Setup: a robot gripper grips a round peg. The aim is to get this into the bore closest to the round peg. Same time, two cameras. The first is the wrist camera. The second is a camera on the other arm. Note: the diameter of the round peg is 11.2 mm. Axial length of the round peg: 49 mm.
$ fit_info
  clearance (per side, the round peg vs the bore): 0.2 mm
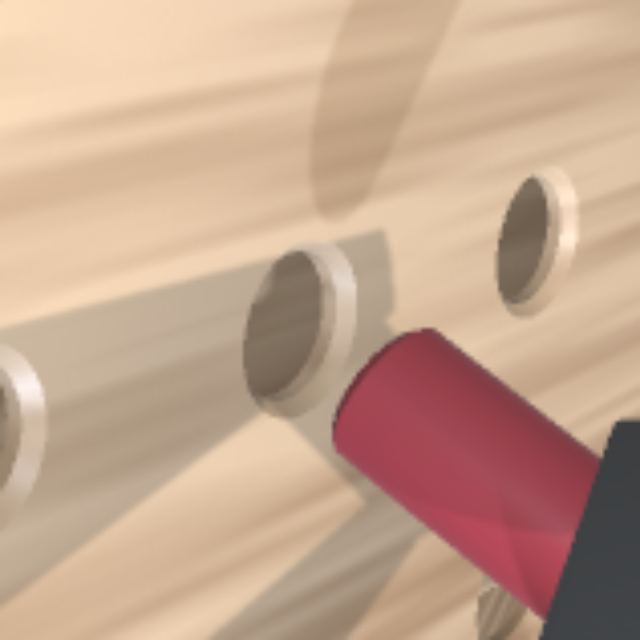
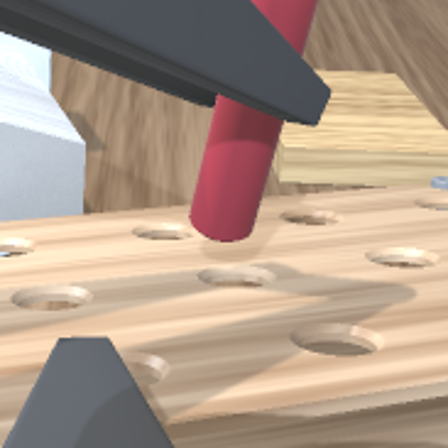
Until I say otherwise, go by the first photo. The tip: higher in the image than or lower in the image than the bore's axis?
lower

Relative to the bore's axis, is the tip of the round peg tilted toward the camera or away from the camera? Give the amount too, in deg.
toward, 11°

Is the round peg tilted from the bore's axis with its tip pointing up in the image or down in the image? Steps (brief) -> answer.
Tip at (378, 384)
10 mm back along its center line: (484, 470)
If it were straight, that would be at (497, 418)
The difference has a component of 54.0 px down in the image
At about 14.48 px/mm, that's 54.0 / 14.48 = 3.7 mm
Its rear end leans asin(3.7 / 10) = 22° that way, so its tip points up in the image
Answer: up

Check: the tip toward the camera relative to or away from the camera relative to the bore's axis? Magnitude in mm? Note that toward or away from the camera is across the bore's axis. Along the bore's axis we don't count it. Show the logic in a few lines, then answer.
The first photo: tip at (378, 384), bore at (302, 329)
The second photo: tip at (220, 225), bore at (236, 276)
Let g be the gap along the axis, d the offset away from the first photo's camera, and s the offset downward in the first photo
s ≈ 2.3 mm
In the first photo it looks 6.2 mm out along the axis: 0.82 g + 0.58 d - 0.01 s = 6.2
In the second photo it looks -3.1 mm across the axis (right is positive): 1.0 d + 0.05 s = -3.1
Solving: g = 9.9 mm, d = -3.2 mm
Answer: toward, 3.2 mm
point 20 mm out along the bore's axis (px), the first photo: (529, 392)
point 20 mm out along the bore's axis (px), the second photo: (239, 164)
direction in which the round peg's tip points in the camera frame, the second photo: [-0.13, 0.77, 0.62]
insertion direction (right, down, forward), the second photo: [0.02, 0.96, 0.27]
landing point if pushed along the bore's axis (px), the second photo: (219, 280)
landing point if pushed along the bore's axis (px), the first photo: (269, 353)

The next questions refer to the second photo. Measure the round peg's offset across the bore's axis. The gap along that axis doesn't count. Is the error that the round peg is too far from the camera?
No

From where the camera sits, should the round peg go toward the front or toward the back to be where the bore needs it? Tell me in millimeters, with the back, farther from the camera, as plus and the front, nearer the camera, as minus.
+2.5 mm

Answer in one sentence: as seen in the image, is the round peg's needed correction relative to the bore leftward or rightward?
Its needed correction is rightward.

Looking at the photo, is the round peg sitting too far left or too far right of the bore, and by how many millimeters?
Too far left, 3.1 mm
